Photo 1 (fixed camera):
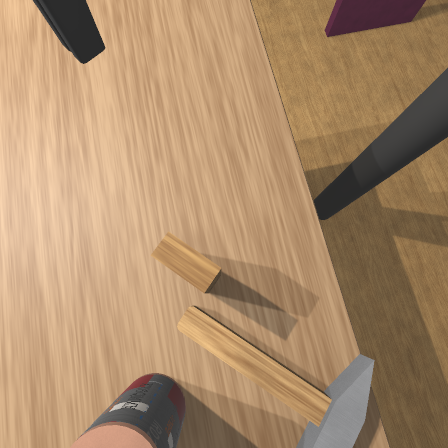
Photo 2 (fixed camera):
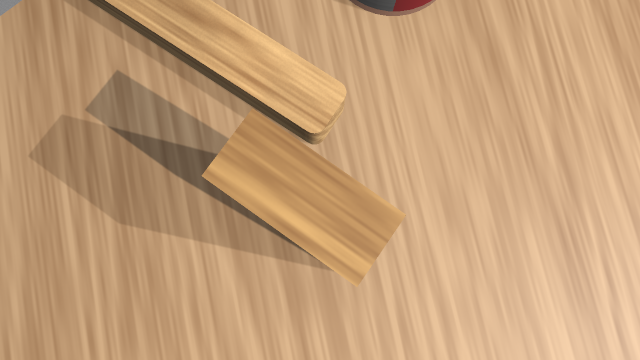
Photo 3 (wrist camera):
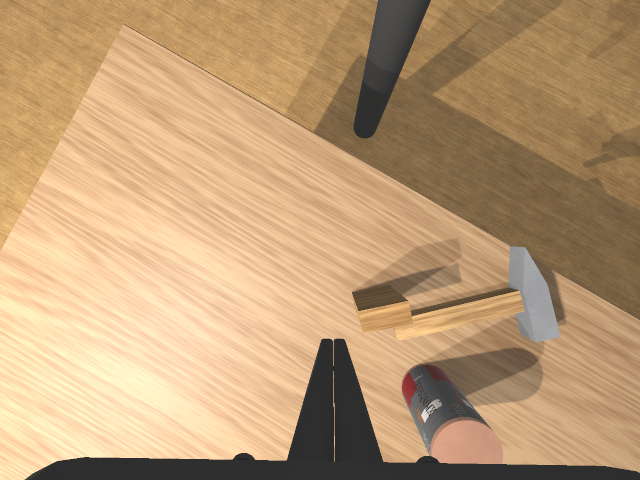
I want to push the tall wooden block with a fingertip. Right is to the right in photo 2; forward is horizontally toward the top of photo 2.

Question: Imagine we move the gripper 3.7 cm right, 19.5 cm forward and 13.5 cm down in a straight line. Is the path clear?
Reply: No
